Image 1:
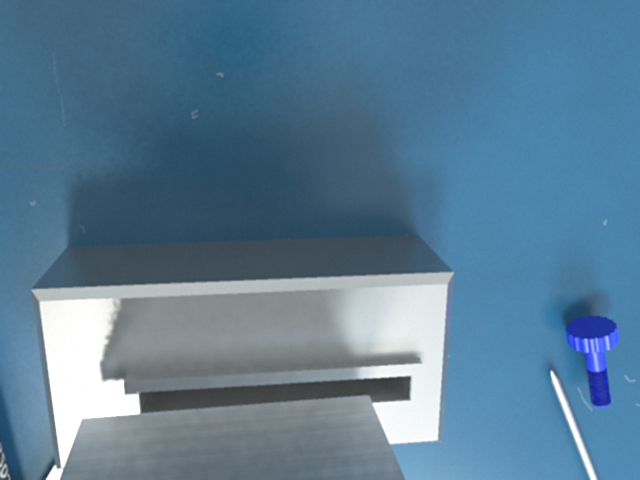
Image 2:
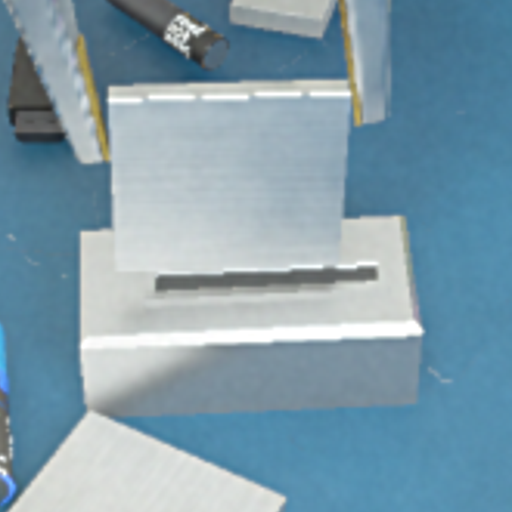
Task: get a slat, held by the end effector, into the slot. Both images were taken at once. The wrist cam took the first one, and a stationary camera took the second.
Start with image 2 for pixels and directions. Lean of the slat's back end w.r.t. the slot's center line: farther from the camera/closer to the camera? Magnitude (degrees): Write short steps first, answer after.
If it were straight, the slat would be seen about 44° from end-on
It's seen about 44° from end-on
Its back end leans 44 - 44 = 0°
Final answer: 0 degrees

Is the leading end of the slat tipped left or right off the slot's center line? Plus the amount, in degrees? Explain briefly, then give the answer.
Leading end at (226, 262)
50 mm back along its center line: (228, 105)
If it were straight, that would be at (222, 105)
The difference has a component of 6.4 px right
At about 4.58 px/mm, that's 6.4 / 4.58 = 1.4 mm
Its back end leans asin(1.4 / 50) = 2° that way, so its leading end points left
Final answer: 2 degrees left

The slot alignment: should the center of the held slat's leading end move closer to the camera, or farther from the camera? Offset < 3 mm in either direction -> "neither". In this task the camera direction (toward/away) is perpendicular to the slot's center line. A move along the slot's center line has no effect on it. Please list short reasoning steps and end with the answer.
Image 2: leading end at (226, 262), slot at (266, 277)
Image 1: leading end at (230, 416), slot at (278, 396)
Let g be the gap along the axis, d the offset away from image 2's camera, and s the offset to the right in image 2
s ≈ -9.3 mm
In image 2 it looks 3.6 mm out along the axis: 0.68 g + 0.73 d + 0.01 s = 3.6
In image 1 it looks 2.4 mm out along the axis: 0.51 g - 0.85 d + 0.11 s = 2.4
Solving: g = 5.9 mm, d = -0.5 mm
Final answer: neither

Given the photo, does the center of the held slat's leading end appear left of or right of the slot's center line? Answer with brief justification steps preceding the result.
Leading end at (226, 262), slot at (266, 277)
Gap along the axis ≈ 5.9 mm
Pushed straight in, it lands at (227, 279)
Its miss has a component of 39.1 px left
Scale that way ≈ 4.19 px/mm
Offset = 39.1 / 4.19 = 9.3 mm
Final answer: left

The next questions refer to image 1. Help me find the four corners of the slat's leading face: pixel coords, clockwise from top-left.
(81, 417), (368, 394), (368, 415), (84, 439)

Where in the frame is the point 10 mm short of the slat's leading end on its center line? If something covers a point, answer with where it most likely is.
(231, 448)

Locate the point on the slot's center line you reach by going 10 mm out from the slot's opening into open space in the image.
(282, 425)

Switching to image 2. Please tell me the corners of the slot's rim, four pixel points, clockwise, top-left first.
(154, 274), (377, 264), (379, 280), (155, 290)

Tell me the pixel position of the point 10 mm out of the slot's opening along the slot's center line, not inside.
(266, 248)

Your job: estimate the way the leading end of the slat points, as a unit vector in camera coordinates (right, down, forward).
[0.03, 0.66, 0.75]

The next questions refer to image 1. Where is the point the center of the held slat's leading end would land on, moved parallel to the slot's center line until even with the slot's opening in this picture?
(230, 399)
